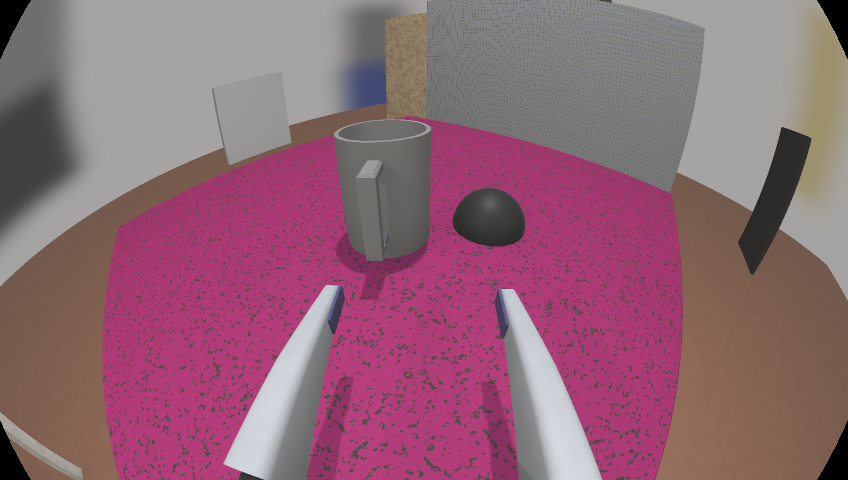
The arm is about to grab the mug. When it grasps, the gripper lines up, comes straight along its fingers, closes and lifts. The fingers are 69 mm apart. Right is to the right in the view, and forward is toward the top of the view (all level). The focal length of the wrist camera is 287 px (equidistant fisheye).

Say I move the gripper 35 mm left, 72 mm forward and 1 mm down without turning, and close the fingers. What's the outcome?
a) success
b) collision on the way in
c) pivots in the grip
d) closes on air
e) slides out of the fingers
a

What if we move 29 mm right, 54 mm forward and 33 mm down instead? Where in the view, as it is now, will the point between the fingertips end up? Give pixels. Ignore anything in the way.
(464, 270)

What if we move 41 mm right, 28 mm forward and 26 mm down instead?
(489, 290)

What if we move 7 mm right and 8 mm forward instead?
(434, 282)

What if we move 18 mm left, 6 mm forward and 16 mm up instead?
(377, 256)

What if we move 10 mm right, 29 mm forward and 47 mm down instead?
(436, 312)

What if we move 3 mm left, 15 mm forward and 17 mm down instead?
(414, 295)

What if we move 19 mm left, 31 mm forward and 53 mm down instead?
(391, 315)

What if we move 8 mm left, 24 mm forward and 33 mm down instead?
(405, 304)
